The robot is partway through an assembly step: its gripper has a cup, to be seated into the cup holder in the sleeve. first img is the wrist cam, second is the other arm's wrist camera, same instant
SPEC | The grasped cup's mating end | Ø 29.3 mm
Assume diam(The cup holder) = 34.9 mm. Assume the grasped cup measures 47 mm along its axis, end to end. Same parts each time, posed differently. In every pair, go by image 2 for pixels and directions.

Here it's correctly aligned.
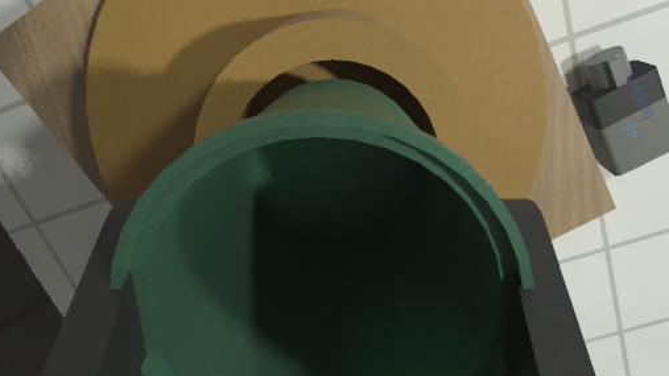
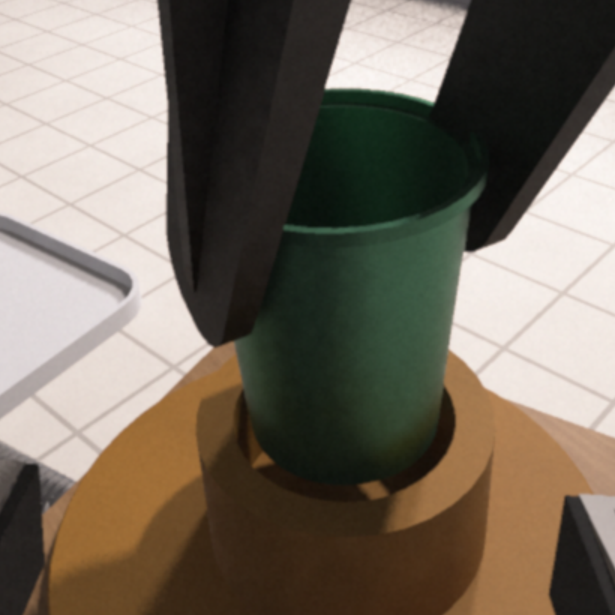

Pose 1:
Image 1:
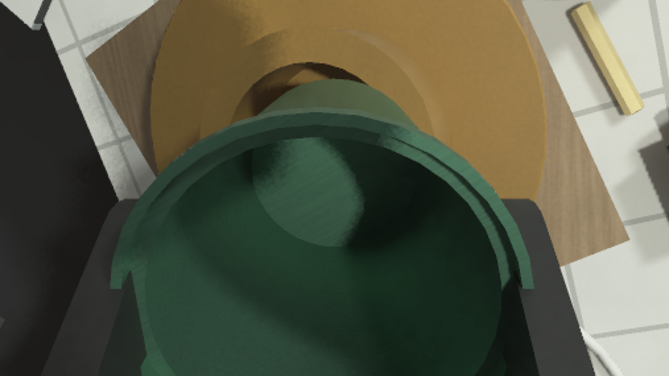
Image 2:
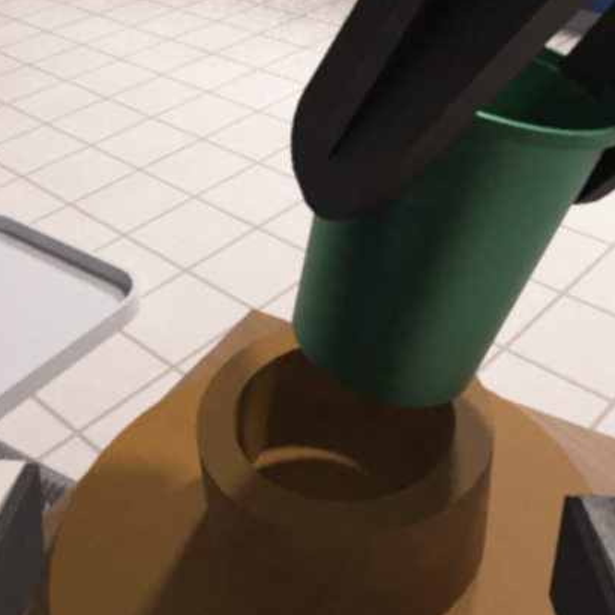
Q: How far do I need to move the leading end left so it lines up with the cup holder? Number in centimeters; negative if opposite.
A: 0.63
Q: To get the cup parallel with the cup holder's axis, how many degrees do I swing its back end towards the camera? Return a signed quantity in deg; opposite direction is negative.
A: 3
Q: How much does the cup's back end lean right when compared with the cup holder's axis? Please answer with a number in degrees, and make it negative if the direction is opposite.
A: 17
